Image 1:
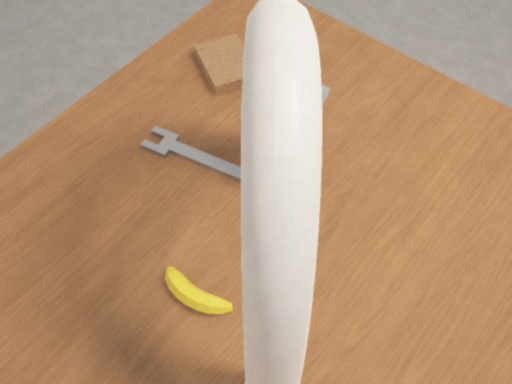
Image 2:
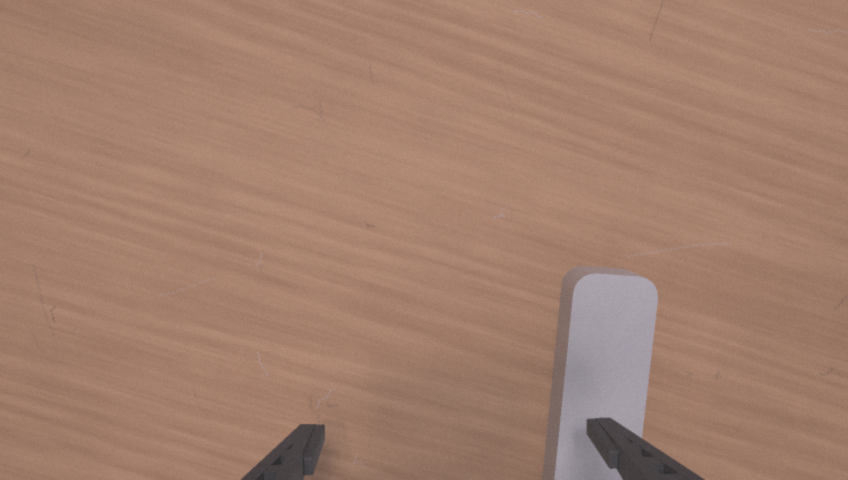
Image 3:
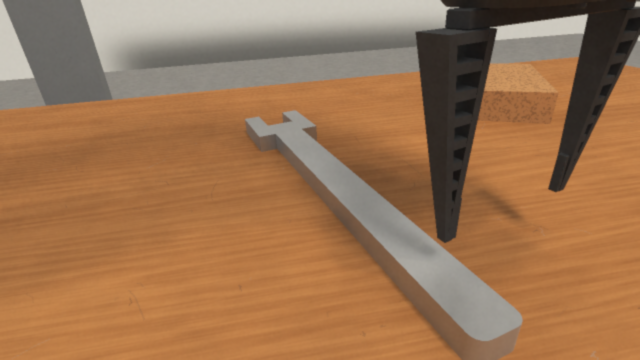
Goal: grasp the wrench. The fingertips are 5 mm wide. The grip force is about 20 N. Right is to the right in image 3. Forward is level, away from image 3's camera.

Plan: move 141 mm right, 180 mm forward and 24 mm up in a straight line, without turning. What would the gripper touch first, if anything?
Nothing
